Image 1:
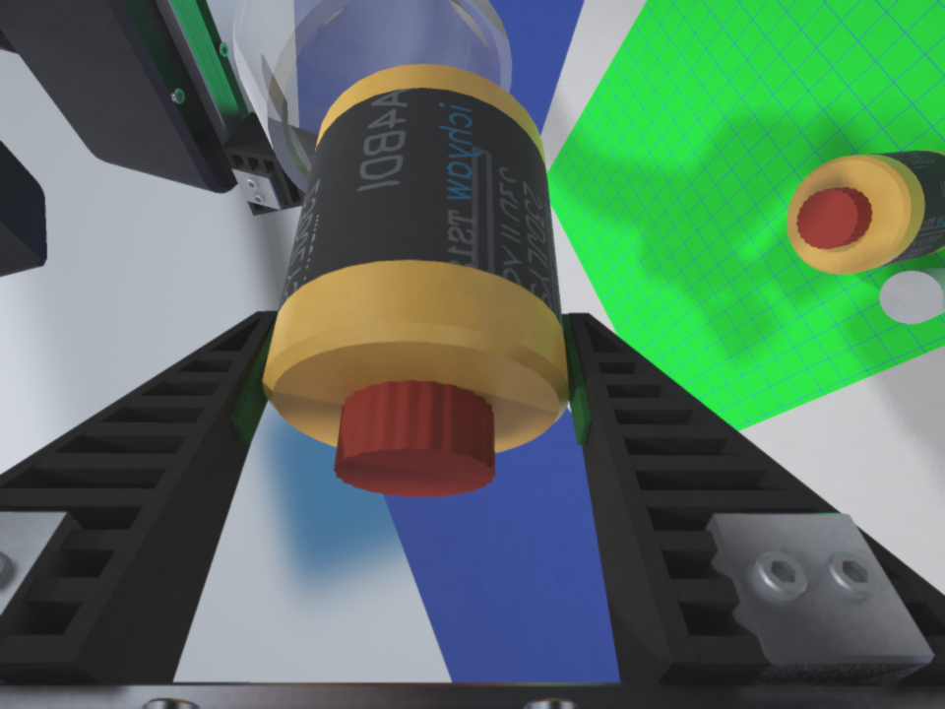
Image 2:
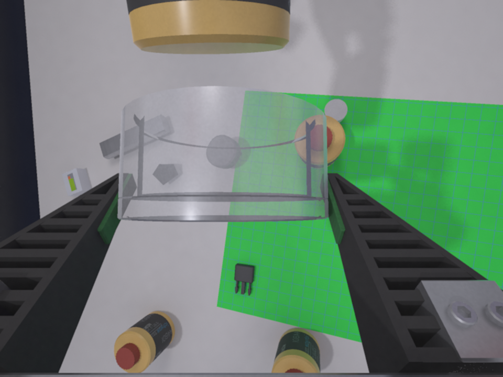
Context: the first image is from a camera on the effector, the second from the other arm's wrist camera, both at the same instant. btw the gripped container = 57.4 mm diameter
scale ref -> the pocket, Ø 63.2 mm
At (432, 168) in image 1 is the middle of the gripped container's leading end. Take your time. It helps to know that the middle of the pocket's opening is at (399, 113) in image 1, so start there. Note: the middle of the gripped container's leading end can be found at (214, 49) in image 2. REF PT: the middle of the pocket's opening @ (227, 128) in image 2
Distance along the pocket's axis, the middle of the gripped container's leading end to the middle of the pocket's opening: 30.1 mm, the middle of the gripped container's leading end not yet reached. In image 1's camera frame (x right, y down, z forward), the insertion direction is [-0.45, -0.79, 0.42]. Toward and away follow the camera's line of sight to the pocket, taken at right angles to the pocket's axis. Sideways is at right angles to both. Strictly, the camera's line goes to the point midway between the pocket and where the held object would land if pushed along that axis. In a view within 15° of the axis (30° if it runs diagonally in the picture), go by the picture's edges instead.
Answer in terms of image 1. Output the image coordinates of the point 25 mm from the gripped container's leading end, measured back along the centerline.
(428, 242)
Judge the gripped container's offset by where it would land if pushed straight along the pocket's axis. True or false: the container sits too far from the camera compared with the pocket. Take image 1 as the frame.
False
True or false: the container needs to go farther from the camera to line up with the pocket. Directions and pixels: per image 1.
True
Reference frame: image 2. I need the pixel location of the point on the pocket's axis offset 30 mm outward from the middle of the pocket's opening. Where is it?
(227, 54)
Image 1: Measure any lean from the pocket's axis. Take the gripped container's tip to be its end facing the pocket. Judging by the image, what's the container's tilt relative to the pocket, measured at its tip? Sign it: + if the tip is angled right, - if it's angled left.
24°
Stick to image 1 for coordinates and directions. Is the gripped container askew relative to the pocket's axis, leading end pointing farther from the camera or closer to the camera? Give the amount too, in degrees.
13° farther
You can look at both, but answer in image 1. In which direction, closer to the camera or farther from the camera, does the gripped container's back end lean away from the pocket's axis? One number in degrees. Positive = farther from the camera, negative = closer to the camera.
-13
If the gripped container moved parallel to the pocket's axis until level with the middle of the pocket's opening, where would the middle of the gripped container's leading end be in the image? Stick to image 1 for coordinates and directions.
(388, 100)
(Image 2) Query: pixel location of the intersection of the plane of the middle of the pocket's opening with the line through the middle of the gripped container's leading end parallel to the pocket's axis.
(213, 126)
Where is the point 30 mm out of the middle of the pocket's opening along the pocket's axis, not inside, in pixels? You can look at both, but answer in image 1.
(443, 180)
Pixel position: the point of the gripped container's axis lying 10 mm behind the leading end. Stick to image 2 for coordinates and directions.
(212, 19)
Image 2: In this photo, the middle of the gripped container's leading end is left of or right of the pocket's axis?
left
